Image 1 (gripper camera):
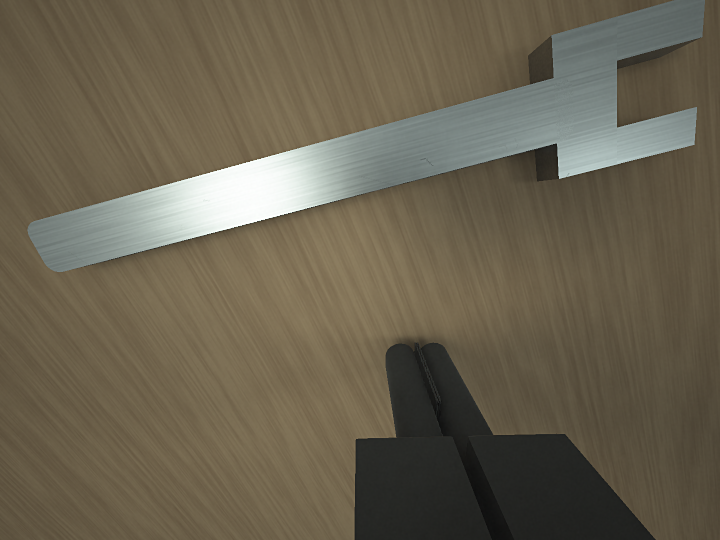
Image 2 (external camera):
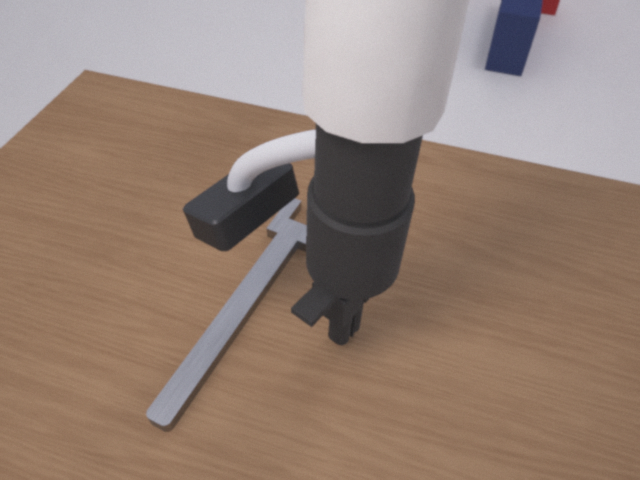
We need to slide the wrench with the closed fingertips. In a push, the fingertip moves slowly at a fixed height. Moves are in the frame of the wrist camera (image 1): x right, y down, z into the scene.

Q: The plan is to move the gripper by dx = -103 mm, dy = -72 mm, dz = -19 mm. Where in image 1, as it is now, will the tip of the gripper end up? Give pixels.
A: (120, 164)

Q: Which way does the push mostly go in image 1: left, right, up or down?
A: left

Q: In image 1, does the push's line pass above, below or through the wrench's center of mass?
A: Below it

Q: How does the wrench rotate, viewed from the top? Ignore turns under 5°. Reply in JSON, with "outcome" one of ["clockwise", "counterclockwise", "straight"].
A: {"outcome": "clockwise"}

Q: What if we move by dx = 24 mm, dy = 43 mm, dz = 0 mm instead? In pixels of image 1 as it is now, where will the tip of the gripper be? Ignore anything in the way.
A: (473, 463)

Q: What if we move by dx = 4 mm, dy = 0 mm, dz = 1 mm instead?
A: (426, 358)

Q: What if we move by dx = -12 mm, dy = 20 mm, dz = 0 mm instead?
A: (385, 409)
